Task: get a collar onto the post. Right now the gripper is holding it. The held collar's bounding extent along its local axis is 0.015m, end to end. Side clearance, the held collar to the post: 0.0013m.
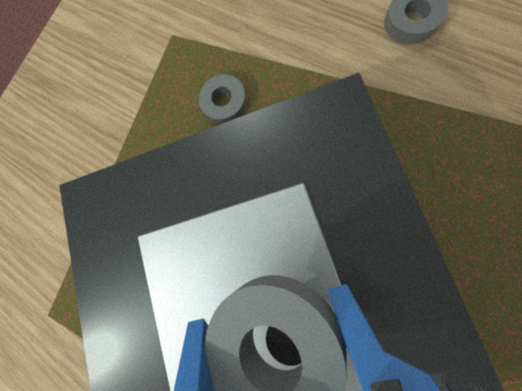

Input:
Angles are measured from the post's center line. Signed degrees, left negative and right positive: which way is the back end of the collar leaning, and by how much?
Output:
-9°
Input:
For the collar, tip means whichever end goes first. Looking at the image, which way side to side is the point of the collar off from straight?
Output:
Right
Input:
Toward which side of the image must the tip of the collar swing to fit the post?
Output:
Left
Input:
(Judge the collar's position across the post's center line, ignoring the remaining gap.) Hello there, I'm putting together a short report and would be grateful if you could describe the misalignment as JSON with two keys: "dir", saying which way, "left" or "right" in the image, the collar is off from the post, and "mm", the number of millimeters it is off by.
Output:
{"dir": "left", "mm": 3}
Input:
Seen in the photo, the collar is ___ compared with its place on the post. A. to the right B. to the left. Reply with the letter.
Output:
B
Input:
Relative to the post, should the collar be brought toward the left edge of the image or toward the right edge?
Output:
It should be brought toward the right edge.
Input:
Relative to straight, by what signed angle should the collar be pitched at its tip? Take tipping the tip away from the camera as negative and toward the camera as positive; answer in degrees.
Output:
-4°
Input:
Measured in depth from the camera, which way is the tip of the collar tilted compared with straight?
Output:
Toward the camera
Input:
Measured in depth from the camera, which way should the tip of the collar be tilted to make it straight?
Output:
Away from the camera
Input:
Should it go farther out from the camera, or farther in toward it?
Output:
Farther out from the camera, 3 mm.
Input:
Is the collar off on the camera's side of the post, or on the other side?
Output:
the camera's side
